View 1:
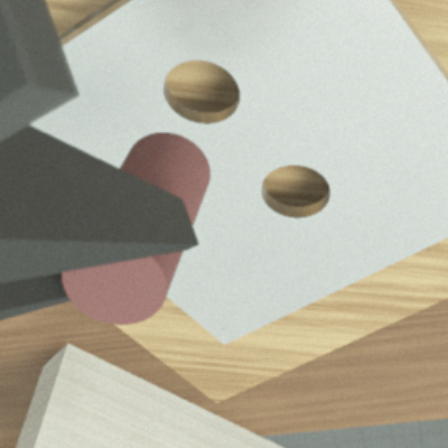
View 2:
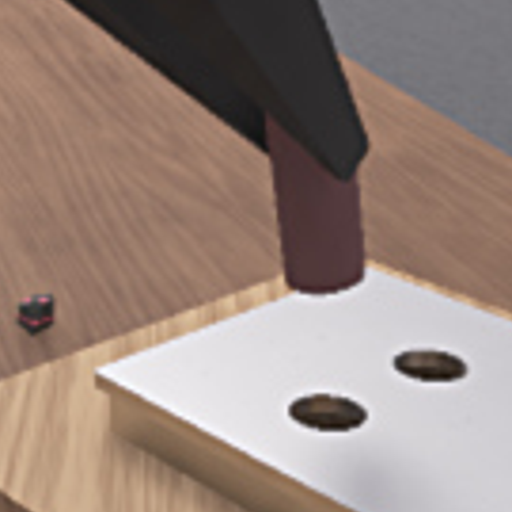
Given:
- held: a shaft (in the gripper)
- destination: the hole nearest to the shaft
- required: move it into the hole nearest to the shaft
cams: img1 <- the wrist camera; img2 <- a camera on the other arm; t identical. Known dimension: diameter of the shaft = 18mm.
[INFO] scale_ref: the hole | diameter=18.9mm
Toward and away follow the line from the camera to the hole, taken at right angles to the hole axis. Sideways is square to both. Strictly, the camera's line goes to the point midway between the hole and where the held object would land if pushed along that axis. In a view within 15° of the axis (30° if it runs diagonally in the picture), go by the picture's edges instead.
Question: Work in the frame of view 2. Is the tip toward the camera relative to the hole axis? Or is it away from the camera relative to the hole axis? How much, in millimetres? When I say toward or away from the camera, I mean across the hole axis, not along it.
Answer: toward, 2.9 mm
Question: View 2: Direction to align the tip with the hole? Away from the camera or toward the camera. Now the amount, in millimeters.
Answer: away, 2.9 mm
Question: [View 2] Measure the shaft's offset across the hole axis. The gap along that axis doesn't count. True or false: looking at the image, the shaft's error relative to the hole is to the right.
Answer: False
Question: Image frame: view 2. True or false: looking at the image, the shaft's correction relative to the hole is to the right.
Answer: True
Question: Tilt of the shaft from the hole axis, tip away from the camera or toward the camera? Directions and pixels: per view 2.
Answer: away
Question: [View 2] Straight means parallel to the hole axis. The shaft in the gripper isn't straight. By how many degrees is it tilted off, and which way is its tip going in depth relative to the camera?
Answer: 5°, tip away from the camera
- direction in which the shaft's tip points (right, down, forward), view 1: [-0.01, -0.51, 0.86]
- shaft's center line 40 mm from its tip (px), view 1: (119, 274)
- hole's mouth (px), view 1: (201, 92)
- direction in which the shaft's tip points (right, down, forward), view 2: [0.21, 0.83, 0.52]
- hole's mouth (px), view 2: (327, 412)
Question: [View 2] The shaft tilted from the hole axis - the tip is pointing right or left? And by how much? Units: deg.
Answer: right, 10°
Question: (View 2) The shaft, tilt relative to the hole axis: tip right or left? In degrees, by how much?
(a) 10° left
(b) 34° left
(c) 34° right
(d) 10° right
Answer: d
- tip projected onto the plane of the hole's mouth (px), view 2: (312, 417)
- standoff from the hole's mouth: 35.7 mm
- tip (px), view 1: (168, 169)
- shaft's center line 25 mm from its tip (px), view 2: (314, 171)
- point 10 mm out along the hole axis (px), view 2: (331, 374)
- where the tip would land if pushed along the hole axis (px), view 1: (192, 79)
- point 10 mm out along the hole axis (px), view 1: (196, 116)
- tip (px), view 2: (325, 276)
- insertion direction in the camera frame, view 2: [0.02, 0.87, 0.49]
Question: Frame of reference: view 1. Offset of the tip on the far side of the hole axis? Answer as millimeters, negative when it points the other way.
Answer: -3.3
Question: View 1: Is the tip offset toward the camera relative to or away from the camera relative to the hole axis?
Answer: toward
